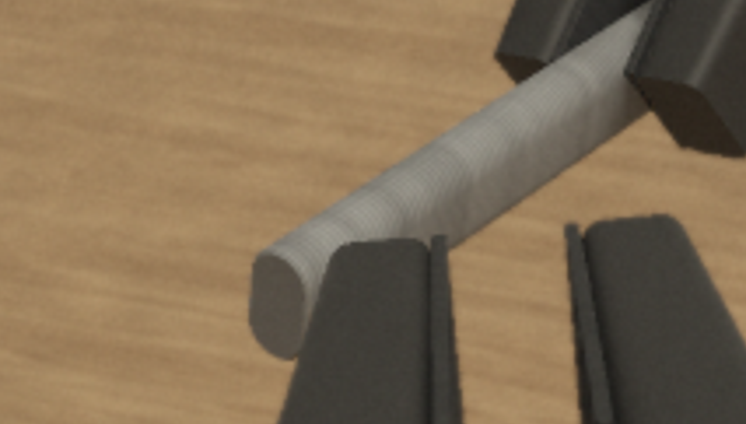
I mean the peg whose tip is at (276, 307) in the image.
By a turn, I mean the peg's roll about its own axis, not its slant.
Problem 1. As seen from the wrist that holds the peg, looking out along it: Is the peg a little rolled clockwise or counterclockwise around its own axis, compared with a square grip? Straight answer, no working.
Counterclockwise
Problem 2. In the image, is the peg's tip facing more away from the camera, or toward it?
Toward
